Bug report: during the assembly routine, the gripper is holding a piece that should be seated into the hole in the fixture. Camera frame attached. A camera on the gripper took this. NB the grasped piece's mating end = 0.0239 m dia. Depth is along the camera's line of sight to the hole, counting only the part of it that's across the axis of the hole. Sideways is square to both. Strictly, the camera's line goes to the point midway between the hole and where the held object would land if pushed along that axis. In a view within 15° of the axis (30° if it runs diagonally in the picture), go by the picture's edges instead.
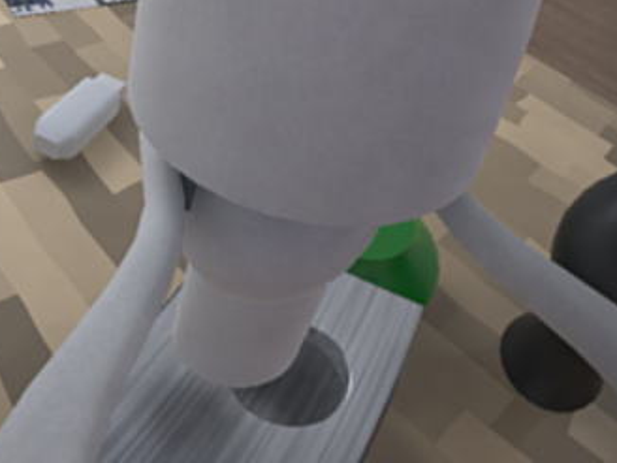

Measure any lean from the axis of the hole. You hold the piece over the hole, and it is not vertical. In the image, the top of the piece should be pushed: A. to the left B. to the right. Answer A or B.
B
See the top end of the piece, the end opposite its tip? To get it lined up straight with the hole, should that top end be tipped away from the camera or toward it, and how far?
Toward the camera, 3 degrees.
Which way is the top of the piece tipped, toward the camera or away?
away
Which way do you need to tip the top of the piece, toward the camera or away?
toward
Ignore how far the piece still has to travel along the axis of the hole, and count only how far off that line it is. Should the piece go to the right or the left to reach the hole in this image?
The right
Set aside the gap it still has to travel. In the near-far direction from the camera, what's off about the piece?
It's too near the camera.
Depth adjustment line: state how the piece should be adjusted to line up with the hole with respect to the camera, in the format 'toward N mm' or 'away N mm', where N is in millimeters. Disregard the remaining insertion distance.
away 11.0 mm
